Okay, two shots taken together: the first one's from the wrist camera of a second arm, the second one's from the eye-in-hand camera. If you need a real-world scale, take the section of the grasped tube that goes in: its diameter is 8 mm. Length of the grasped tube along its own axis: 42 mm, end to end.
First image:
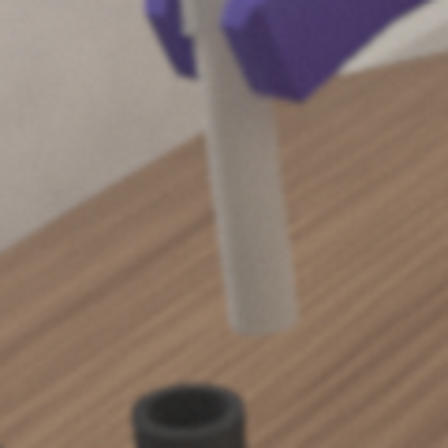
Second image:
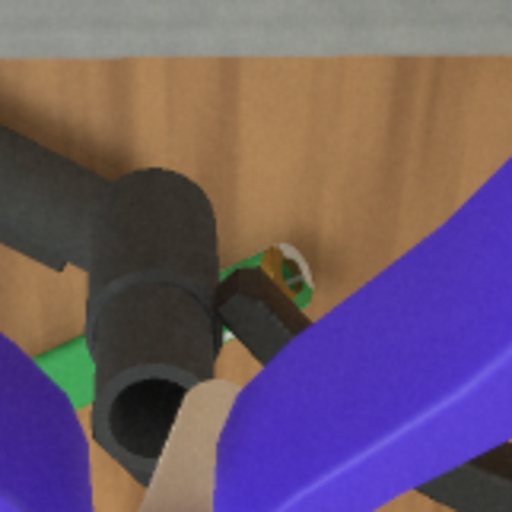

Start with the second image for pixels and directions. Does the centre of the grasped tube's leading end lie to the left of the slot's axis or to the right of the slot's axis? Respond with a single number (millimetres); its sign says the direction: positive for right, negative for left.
7.2

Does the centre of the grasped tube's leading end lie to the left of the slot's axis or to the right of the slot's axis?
right

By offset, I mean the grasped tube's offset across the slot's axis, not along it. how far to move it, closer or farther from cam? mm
farther, 7.2 mm

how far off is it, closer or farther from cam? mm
closer, 7.2 mm

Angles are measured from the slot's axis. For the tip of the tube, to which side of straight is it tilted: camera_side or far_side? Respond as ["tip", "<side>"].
["tip", "far_side"]

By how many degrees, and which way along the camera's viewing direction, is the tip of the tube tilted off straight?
4° away from the camera
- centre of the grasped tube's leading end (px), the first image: (265,327)
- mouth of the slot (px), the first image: (187,408)
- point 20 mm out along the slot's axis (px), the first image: (175,256)
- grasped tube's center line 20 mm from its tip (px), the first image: (244,159)
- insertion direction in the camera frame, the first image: [-0.01, 0.93, 0.36]
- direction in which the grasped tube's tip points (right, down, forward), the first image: [0.10, 0.98, 0.19]
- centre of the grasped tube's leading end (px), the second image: (220,410)
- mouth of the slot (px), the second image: (154,419)
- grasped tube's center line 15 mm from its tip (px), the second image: (195,480)
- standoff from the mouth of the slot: 10.8 mm
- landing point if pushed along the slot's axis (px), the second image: (216,360)
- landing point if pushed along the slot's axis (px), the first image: (269,407)

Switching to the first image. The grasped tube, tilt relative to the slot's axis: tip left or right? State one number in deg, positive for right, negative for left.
4

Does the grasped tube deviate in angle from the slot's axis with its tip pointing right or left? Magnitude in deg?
4° right
